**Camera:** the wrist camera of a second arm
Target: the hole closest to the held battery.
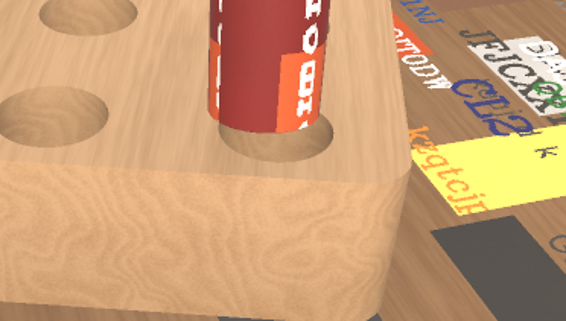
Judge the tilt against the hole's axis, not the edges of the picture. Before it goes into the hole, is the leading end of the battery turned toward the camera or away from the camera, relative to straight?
toward

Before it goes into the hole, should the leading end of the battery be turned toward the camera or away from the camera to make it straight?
away

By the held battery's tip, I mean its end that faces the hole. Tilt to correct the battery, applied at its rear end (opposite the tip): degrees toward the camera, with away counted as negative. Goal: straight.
8.5°

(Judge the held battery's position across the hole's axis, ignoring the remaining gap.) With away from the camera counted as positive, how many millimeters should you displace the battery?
5.8 mm

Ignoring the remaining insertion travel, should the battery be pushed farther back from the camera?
Yes.

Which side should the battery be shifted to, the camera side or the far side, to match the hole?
The far side, 5.8 mm.

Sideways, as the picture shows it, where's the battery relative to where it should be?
Too far left
